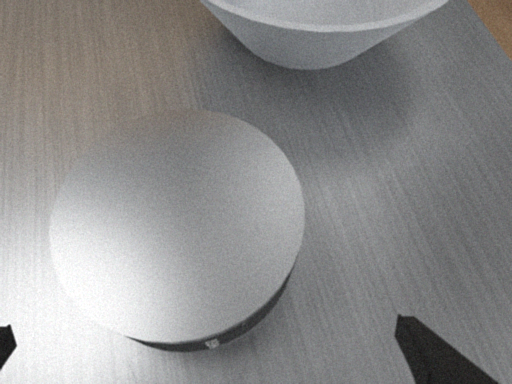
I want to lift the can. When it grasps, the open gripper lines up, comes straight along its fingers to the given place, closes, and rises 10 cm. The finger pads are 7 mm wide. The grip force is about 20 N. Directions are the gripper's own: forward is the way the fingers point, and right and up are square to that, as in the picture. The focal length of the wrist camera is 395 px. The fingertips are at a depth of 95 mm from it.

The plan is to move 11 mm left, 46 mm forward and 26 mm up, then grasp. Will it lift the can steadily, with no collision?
No.

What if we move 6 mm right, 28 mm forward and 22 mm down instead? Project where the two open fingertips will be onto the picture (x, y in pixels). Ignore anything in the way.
(96, 326) and (375, 319)

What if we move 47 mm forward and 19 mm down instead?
(95, 281) and (344, 276)
